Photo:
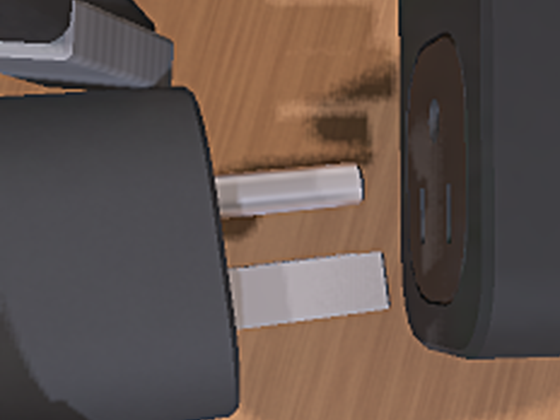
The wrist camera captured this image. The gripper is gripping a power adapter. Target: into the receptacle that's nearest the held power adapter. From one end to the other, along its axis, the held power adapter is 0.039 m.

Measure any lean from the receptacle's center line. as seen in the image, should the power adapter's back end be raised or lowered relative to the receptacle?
it should be raised.

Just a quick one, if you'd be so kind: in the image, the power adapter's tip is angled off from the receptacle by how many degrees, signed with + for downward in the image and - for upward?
-6.7°

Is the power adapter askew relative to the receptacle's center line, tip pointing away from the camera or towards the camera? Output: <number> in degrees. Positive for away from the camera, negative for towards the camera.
1.4

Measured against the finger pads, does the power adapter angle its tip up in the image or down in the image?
up

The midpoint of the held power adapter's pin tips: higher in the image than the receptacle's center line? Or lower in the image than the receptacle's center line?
lower

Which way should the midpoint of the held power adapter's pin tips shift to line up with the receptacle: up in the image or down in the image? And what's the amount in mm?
up, 7.4 mm
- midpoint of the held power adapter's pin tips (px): [367, 234]
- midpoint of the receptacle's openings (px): [434, 171]
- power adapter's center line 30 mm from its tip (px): [75, 267]
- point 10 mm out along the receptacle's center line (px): [347, 169]
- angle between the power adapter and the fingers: 61.2 deg
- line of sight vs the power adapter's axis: 77.8 deg
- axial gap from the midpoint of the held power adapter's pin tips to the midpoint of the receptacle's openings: 8.2 mm
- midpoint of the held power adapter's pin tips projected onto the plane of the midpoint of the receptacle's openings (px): [439, 235]
